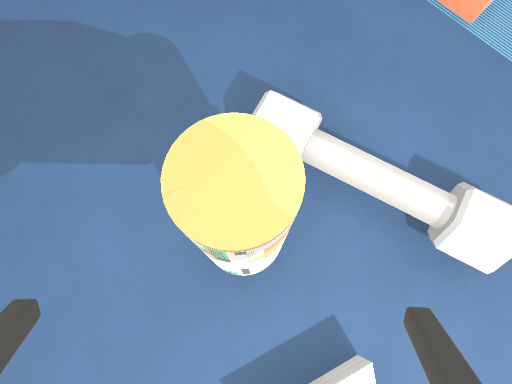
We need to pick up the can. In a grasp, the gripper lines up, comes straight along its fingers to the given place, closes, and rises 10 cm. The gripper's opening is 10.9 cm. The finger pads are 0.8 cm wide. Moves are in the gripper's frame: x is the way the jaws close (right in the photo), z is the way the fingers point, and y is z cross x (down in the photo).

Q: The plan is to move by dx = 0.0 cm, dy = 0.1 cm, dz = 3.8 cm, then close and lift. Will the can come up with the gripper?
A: No.

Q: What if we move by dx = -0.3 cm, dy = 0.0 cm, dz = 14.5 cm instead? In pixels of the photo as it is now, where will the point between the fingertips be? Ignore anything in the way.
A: [238, 154]

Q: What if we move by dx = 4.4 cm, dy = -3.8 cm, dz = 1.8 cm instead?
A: [370, 172]

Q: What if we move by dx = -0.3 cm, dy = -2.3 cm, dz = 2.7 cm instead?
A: [217, 202]

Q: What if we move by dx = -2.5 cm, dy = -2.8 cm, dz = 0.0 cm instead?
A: [127, 226]
